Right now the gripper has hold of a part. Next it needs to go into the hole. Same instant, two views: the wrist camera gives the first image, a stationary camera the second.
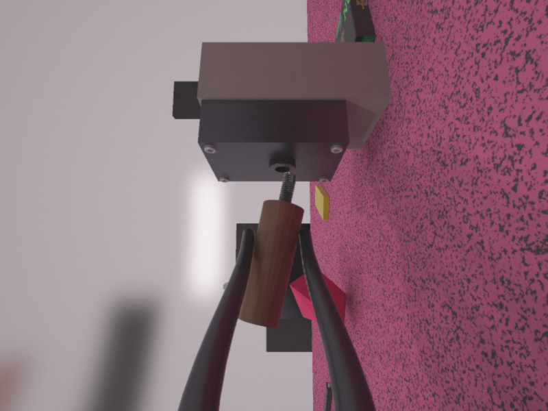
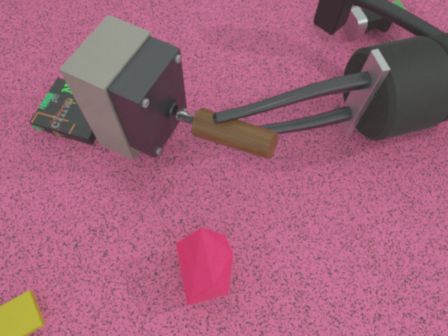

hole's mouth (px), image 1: [282, 169]
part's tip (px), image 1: [290, 174]
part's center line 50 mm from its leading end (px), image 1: [272, 258]
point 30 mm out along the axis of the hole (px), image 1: [282, 218]
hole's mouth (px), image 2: [175, 110]
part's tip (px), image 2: [178, 115]
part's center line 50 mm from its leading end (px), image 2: [233, 133]
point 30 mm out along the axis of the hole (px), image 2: [208, 124]
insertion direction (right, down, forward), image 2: [-0.89, -0.41, 0.18]
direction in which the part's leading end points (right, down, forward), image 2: [-0.87, -0.32, 0.37]
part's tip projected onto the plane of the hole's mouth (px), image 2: [175, 114]
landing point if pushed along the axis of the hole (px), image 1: [290, 169]
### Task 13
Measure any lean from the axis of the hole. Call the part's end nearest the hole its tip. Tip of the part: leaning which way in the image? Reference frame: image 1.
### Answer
Right
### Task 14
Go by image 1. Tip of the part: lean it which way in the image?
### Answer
Left
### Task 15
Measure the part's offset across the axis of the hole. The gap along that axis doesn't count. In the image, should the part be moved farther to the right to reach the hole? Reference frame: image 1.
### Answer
No
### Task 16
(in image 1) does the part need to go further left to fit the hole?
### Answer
yes
